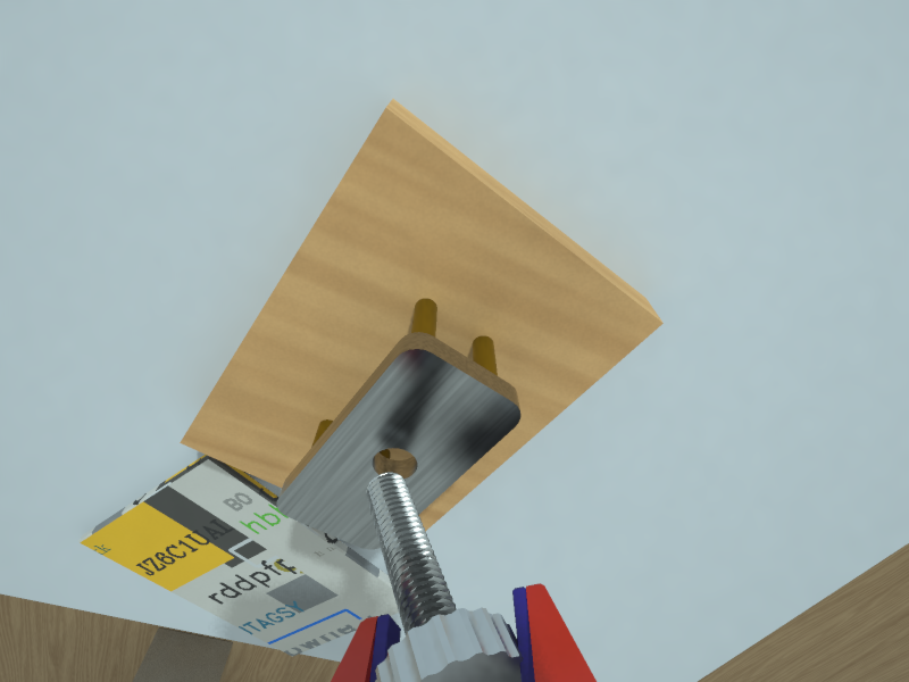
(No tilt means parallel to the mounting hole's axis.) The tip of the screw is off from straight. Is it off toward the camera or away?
away

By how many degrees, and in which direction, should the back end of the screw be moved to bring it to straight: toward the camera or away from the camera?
12°, away from the camera

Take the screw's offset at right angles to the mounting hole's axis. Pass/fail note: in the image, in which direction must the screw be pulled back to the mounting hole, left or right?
Right

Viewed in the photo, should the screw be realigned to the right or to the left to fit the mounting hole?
Right

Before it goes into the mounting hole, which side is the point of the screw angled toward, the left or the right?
It's angled toward the left.

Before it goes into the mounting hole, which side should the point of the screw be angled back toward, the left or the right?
It should be angled back toward the right.
